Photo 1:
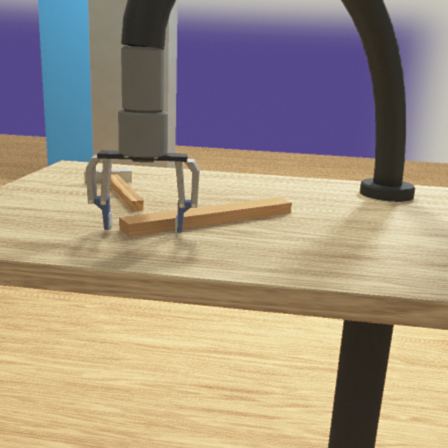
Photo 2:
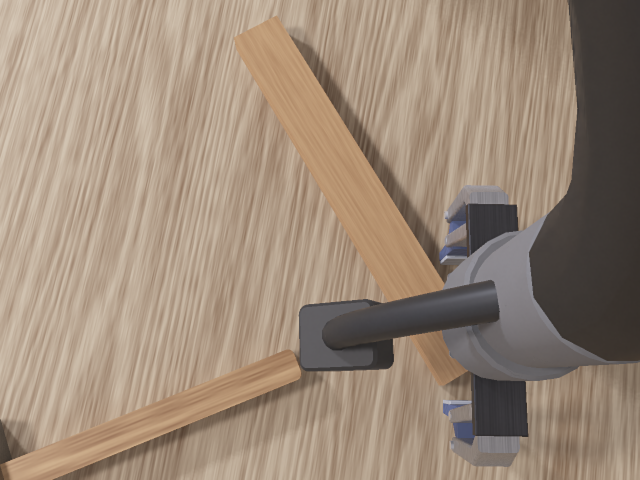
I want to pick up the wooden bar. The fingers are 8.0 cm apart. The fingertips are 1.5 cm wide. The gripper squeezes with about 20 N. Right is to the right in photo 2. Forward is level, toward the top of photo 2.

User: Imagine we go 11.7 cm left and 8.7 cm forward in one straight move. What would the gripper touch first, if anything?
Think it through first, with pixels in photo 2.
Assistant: Path of the gripper's tip: [453, 331] to [260, 191]
Height above the table: 0.4 cm to 0.4 cm
After 1.5 cm, a finger hits the wooden bar at [440, 384].
Answer: The wooden bar
